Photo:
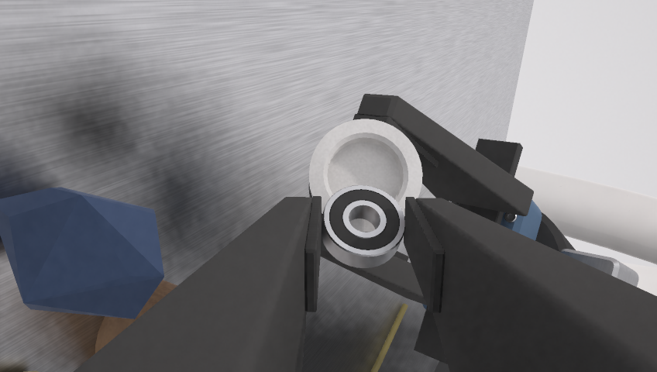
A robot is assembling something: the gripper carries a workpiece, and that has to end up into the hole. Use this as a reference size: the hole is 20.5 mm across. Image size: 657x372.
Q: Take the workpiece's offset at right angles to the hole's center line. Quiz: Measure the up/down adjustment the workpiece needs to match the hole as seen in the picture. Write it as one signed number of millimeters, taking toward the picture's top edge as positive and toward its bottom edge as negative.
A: +15.5 mm
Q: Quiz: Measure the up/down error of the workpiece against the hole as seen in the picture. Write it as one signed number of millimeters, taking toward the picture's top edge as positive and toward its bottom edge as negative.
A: -15.5 mm
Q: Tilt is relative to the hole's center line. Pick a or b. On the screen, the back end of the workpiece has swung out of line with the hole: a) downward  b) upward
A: b
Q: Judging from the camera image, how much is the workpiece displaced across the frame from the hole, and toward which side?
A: 2.2 mm toward the left
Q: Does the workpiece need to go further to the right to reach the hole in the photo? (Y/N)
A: Y
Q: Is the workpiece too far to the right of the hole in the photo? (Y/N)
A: N
